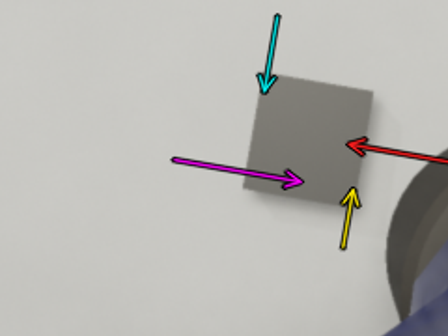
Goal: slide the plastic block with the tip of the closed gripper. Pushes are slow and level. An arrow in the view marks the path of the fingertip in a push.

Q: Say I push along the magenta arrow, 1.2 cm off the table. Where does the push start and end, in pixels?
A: From [174, 159] to [300, 181]

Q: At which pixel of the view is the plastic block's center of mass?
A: [308, 138]

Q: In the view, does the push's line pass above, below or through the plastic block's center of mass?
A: Below it

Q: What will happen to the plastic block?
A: It slides, and turns counterclockwise by about 30° (seen from above).
